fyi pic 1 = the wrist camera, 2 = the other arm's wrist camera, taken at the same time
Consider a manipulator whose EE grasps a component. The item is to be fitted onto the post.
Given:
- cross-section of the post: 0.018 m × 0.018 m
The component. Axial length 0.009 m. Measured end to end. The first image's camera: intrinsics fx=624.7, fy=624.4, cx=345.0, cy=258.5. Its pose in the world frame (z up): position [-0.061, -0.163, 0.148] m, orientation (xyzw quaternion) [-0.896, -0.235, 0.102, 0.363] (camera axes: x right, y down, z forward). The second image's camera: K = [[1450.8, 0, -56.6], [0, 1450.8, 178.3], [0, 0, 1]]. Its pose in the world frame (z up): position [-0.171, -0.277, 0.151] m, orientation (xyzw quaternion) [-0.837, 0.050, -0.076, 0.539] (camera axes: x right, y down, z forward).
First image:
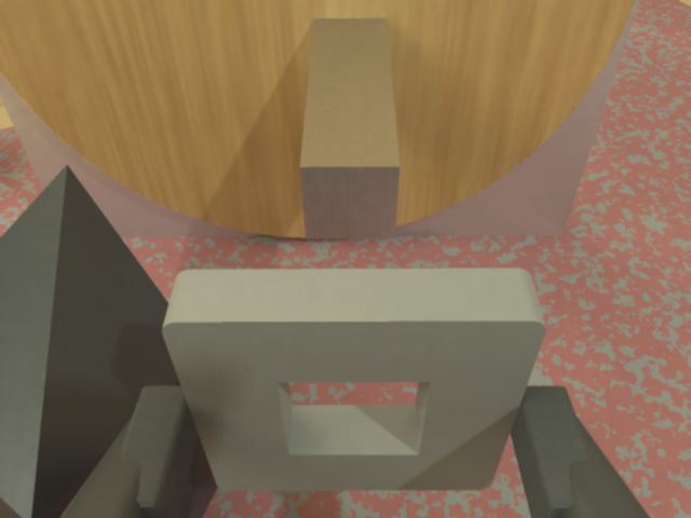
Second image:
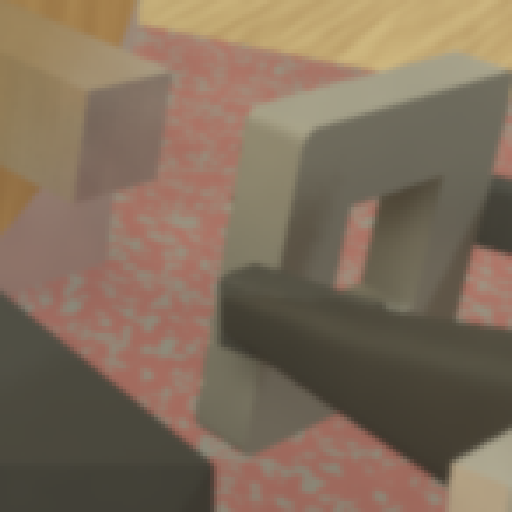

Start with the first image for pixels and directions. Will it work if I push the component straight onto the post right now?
Yes. It's lined up and straight, so push it straight on.
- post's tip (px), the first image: (350, 204)
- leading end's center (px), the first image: (353, 370)
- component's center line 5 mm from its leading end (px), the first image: (353, 399)
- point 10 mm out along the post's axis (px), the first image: (350, 241)
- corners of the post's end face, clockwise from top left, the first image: (299, 167), (399, 166), (395, 238), (305, 239)
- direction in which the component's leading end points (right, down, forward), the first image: [0.00, -0.72, 0.70]
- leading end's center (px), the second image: (329, 234)
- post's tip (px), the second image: (123, 137)
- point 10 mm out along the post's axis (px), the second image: (172, 160)
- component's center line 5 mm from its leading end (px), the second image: (360, 249)
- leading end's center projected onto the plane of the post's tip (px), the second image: (126, 137)
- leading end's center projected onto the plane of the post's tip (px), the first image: (352, 205)
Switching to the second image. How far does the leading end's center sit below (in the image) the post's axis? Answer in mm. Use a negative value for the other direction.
-0.2
